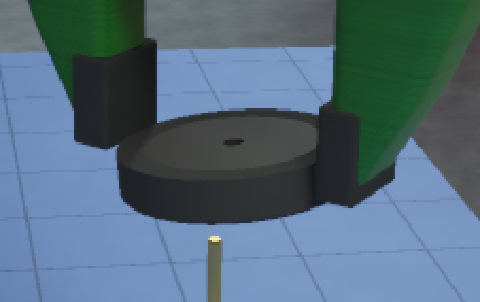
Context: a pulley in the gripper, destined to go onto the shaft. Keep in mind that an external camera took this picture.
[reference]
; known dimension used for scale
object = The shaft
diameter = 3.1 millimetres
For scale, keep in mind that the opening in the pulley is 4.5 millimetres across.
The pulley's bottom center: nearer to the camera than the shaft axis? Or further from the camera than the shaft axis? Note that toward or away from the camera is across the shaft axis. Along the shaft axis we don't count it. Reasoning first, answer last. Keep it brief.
Bottom at [237, 185], shaft at [214, 239]
Gap along the axis ≈ 14.6 mm
Pushed straight on, it lands at [235, 249]
Its miss has a component of 9.5 px nearer to the camera
Scale that way ≈ 1.82 px/mm
Offset = 9.5 / 1.82 = 5.2 mm
So: Nearer

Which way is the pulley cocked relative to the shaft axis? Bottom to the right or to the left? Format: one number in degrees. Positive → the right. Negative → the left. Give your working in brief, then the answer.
Bottom at [237, 185]
10 mm back along its center line: [233, 140]
If it were straight, that would be at [238, 141]
The difference has a component of 4.9 px to the left
At about 4.78 px/mm, that's 4.9 / 4.78 = 1.0 mm
Its tail end leans asin(1.0 / 10) = 6° that way, so its bottom points to the right
So: +6

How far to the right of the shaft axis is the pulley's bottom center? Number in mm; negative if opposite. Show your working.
Bottom at [237, 185], shaft at [214, 239]
Gap along the axis ≈ 14.6 mm
Pushed straight on, it lands at [235, 249]
Its miss has a component of 20.7 px to the right
Scale that way ≈ 4.62 px/mm
Offset = 20.7 / 4.62 = 4.5 mm
So: +4.5

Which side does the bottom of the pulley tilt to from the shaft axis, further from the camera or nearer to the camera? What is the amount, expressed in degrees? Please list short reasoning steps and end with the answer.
If it were straight, the pulley would be seen about 69° from end-on
It's seen about 71° from end-on
Its tail end leans 71 - 69 = 2° further from the camera, so its bottom points nearer to the camera
So: Nearer, 2°
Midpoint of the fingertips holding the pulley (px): [231, 160]
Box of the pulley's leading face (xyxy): [121, 150, 352, 226]
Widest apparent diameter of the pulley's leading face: 232 px
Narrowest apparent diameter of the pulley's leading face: 74 px
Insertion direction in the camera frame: [-0.05, 0.91, 0.41]
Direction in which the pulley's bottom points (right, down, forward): [0.05, 0.93, 0.37]
